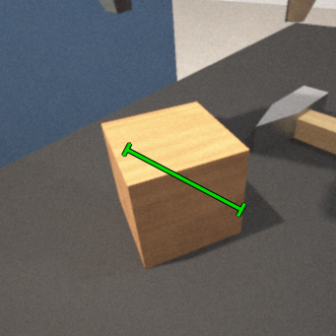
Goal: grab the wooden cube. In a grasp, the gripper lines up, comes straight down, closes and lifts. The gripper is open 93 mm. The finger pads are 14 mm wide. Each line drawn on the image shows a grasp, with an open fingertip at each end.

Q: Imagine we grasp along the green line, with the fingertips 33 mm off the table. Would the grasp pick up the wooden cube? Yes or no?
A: Yes
